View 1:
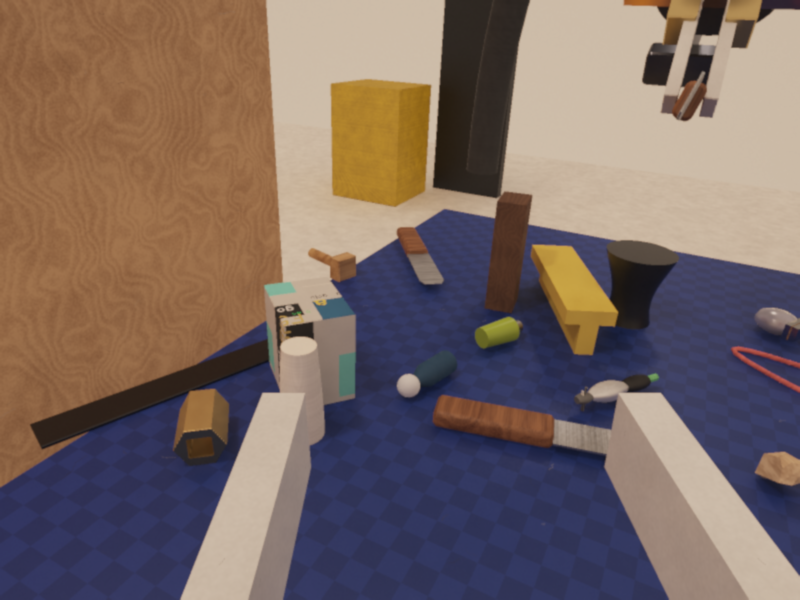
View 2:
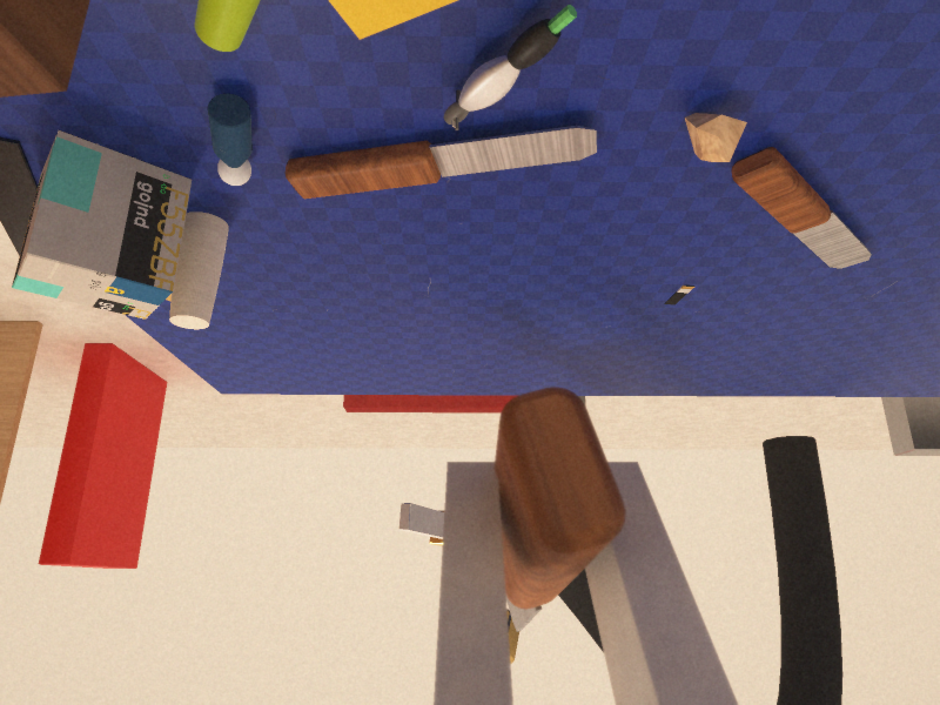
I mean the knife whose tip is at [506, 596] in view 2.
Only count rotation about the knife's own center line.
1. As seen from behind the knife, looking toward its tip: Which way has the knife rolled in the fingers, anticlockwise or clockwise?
anticlockwise
